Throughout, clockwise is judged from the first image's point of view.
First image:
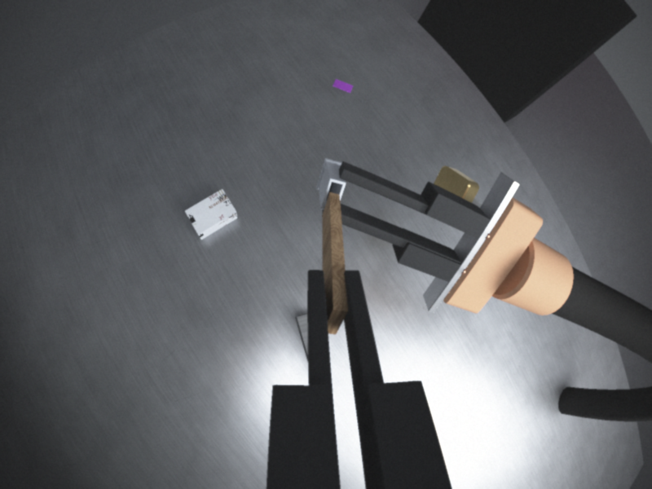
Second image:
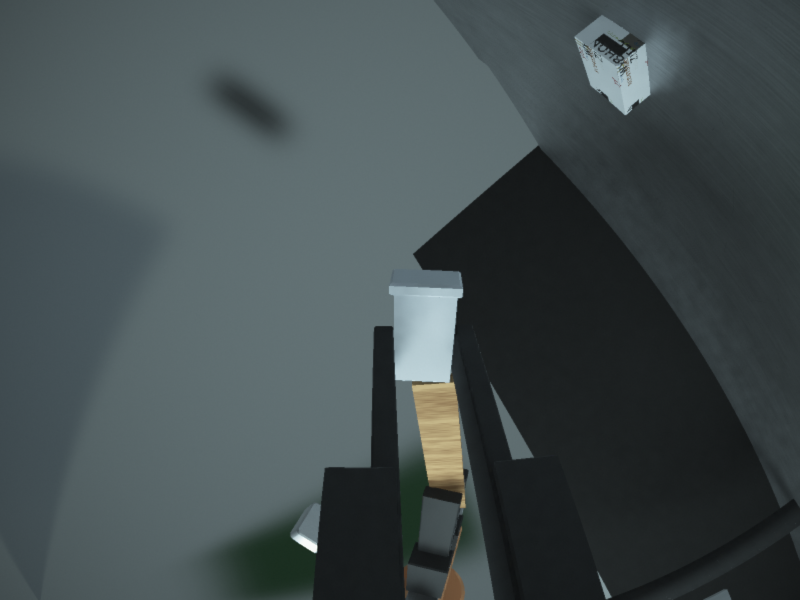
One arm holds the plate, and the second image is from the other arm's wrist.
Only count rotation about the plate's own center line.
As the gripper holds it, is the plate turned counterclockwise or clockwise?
clockwise
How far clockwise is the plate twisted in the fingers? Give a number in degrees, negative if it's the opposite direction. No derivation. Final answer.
12.1
